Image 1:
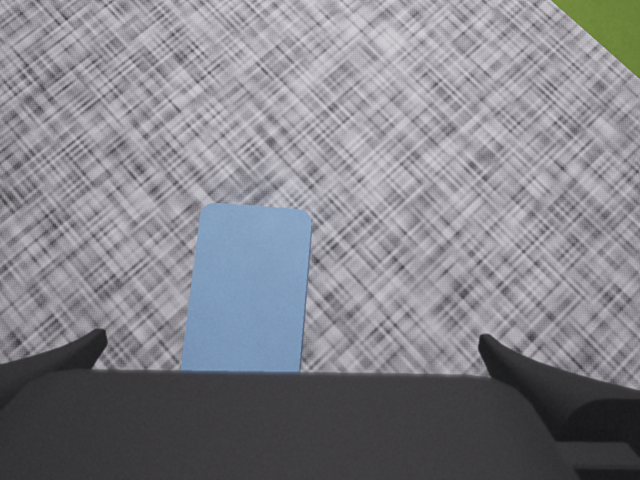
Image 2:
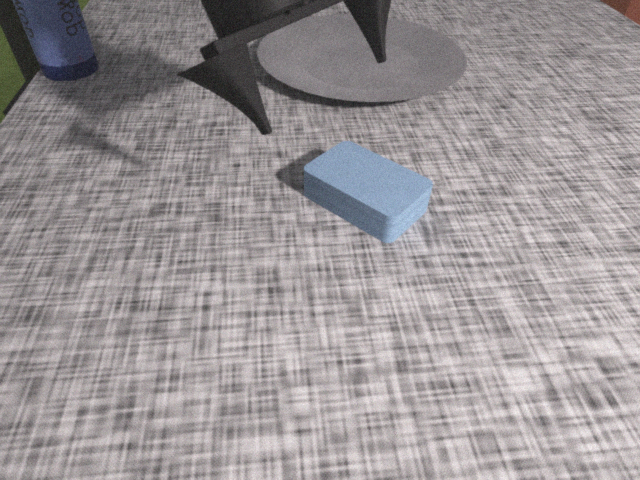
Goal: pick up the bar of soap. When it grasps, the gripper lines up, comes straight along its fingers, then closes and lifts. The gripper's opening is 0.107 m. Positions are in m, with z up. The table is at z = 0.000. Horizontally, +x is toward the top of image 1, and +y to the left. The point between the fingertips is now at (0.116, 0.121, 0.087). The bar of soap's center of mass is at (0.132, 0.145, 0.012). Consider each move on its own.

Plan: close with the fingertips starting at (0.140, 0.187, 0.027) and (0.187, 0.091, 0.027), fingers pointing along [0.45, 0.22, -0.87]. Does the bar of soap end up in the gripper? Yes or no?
No

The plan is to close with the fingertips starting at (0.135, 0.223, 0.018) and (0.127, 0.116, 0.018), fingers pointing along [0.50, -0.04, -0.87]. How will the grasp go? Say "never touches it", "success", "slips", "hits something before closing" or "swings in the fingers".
success

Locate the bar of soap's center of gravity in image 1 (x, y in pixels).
(252, 293)

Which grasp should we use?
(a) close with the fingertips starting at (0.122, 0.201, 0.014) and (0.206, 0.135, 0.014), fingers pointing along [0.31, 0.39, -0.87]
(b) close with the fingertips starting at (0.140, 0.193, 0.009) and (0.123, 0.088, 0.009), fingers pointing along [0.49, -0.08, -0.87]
(b)

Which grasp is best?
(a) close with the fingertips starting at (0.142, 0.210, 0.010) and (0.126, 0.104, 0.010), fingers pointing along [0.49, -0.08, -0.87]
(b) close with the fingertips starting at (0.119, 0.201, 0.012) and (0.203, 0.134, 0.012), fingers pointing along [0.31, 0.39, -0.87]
(a)

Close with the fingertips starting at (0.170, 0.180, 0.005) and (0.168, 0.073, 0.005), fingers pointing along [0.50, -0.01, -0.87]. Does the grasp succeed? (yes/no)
yes
